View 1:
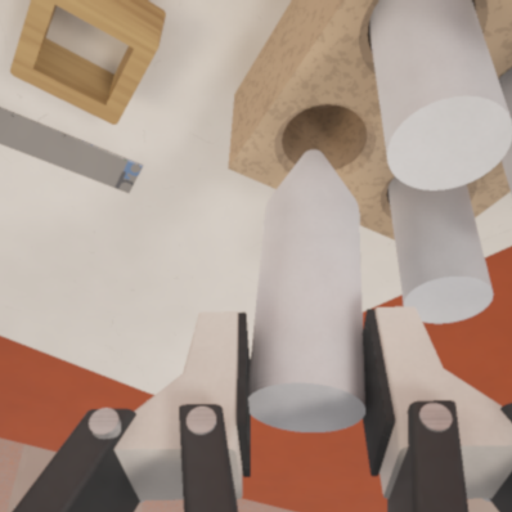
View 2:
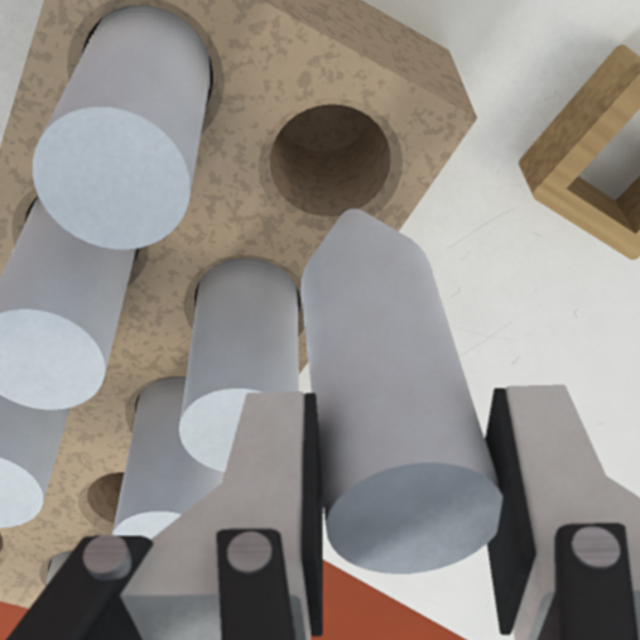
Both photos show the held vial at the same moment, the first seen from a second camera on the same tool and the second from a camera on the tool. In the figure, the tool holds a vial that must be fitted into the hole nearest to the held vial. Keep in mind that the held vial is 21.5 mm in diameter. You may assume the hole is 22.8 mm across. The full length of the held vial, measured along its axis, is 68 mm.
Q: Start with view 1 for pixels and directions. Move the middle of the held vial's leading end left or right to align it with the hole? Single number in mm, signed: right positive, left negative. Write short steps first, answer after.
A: Tip at (313, 158), hole at (324, 145)
Gap along the axis ≈ 10.8 mm
Pushed straight in, it lands at (312, 129)
Its miss has a component of 11.4 px left
Scale that way ≈ 3.83 px/mm
Offset = 11.4 / 3.83 = 3.0 mm
=> 3.0
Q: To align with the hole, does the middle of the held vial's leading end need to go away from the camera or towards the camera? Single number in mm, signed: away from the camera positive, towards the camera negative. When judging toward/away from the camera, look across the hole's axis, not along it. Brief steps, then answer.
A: View 1: tip at (313, 158), hole at (324, 145)
View 2: tip at (353, 221), hole at (330, 168)
Let g be the gap along the axis, d the offset away from view 1's camera, and s the offset to the right in view 1
s ≈ -3.0 mm
In view 1 it looks 2.8 mm out along the axis: 0.65 g + 0.76 d + 0.01 s = 2.8
In view 2 it looks 9.8 mm out along the axis: 0.45 g - 0.89 d + 0.04 s = 9.8
Solving: g = 10.9 mm, d = -5.6 mm
=> 5.6
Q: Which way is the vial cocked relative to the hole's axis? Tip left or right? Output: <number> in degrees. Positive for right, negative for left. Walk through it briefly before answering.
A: Tip at (313, 158)
50 mm back along its center line: (307, 326)
If it were straight, that would be at (319, 329)
The difference has a component of 11.1 px left
At about 5.03 px/mm, that's 11.1 / 5.03 = 2.2 mm
Its rear end leans asin(2.2 / 50) = 3° that way, so its tip points right
=> 3
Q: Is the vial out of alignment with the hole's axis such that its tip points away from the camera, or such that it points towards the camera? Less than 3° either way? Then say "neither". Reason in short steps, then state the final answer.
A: Tip at (313, 158)
50 mm back along its center line: (307, 326)
If it were straight, that would be at (319, 329)
The difference has a component of 3.2 px towards the camera
At about 2.57 px/mm, that's 3.2 / 2.57 = 1.2 mm
Its rear end leans asin(1.2 / 50) = 1° that way, so its tip points away from the camera
=> neither
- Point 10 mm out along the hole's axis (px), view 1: (325, 171)
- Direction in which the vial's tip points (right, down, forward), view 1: [0.10, -0.83, 0.56]
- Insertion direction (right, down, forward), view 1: [0.05, -0.84, 0.54]
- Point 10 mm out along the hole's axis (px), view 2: (333, 194)
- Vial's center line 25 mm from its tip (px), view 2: (370, 305)
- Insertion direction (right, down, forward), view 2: [-0.01, -0.67, 0.74]
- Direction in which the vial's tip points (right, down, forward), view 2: [-0.06, -0.68, 0.73]
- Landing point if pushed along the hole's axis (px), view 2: (349, 192)
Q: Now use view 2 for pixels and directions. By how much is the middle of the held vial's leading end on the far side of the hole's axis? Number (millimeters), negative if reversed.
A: 5.5
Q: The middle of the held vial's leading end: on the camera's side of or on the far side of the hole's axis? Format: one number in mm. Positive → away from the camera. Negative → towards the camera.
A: 5.5
